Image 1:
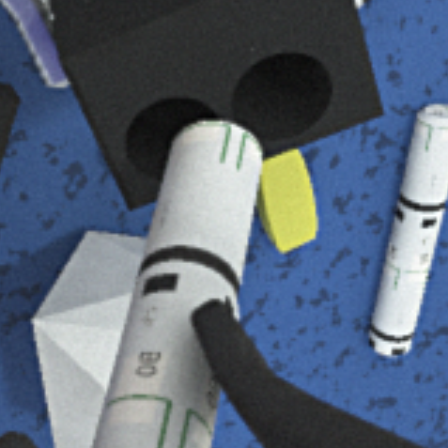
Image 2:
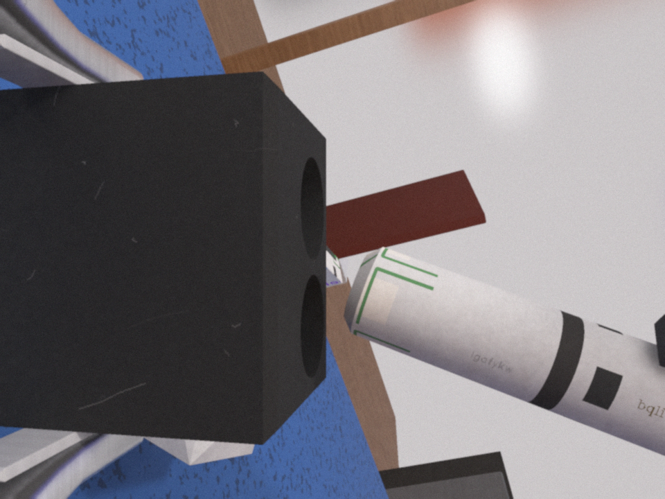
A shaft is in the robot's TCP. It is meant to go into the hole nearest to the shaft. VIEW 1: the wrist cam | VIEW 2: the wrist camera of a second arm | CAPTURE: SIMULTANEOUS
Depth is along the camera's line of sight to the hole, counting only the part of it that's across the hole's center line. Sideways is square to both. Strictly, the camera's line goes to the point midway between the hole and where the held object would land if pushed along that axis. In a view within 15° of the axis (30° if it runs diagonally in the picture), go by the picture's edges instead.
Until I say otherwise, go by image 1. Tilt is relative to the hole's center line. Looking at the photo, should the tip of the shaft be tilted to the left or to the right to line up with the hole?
To the left.

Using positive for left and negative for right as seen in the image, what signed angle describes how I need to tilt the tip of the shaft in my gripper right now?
20°

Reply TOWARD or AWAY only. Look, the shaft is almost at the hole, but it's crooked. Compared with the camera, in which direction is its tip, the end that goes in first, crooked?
TOWARD

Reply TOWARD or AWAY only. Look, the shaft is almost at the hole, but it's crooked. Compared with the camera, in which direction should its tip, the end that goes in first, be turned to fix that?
AWAY
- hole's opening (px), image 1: [173, 139]
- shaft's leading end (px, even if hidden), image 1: [218, 149]
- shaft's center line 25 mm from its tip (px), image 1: [193, 259]
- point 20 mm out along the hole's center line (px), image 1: [193, 209]
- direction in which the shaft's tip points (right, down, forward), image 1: [0.27, -0.72, 0.63]
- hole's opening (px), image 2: [313, 325]
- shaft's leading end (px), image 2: [356, 286]
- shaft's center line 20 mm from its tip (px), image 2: [479, 332]
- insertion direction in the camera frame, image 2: [-0.98, 0.00, 0.19]
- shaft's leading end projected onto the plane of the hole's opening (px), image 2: [313, 285]
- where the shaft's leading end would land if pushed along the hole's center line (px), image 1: [210, 126]
